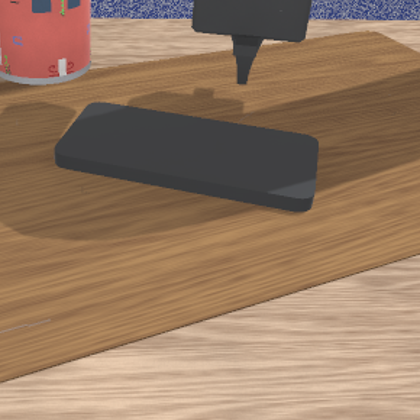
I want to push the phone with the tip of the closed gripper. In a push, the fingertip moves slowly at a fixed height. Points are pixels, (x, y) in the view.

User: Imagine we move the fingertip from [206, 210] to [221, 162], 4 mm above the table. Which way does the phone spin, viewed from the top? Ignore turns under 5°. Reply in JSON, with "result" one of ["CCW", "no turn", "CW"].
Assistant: {"result": "CCW"}
